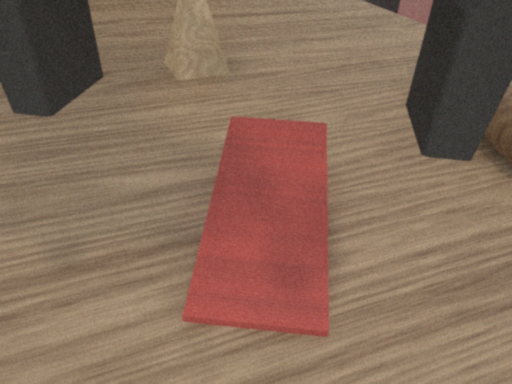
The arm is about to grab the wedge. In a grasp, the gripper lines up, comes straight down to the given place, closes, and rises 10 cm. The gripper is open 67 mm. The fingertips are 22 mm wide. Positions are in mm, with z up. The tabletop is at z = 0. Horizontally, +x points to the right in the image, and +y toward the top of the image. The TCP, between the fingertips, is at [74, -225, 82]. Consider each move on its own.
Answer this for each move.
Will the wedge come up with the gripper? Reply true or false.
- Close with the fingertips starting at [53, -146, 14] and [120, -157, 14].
true
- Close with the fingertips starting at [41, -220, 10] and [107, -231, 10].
false
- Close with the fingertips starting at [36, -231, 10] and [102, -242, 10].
false
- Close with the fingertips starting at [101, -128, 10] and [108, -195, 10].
false
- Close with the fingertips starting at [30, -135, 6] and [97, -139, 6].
false
